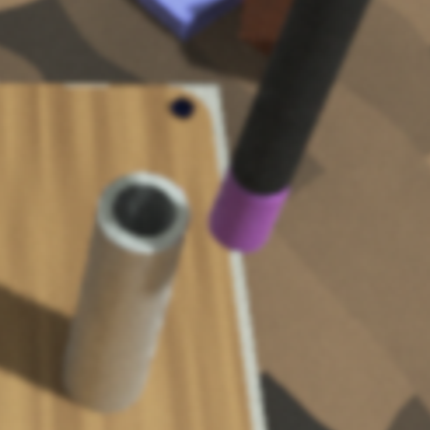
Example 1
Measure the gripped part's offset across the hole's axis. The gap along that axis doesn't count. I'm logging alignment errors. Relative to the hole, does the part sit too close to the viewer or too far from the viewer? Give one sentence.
It sits too close to the viewer.

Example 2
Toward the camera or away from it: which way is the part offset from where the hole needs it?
Toward

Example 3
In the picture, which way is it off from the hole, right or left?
right

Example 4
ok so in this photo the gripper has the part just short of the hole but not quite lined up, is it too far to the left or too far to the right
too far to the right

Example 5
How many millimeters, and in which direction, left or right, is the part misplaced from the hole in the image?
13.2 mm, right

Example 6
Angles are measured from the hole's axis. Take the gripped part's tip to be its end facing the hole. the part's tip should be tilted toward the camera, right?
no

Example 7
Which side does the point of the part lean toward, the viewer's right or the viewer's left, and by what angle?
The viewer's left, 3°

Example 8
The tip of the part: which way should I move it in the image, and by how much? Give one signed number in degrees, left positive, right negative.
-3°

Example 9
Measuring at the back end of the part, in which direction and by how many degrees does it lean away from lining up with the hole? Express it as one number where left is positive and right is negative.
-3°
